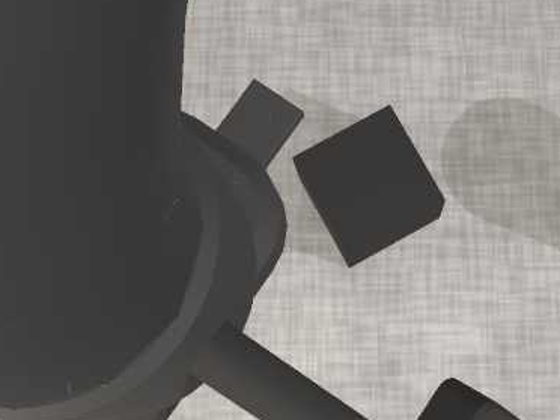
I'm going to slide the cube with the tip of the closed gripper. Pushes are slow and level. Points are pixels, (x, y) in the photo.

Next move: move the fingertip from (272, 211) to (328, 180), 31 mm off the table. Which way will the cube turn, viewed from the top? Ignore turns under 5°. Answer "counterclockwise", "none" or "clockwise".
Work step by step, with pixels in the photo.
In the photo, it goes mostly right.
The center of mass is at (368, 189). Projected to the push's height, it's at (368, 184).
The push's line passes above the center of mass.
Pushing right, above the center of mass, turns it clockwise.
Answer: clockwise
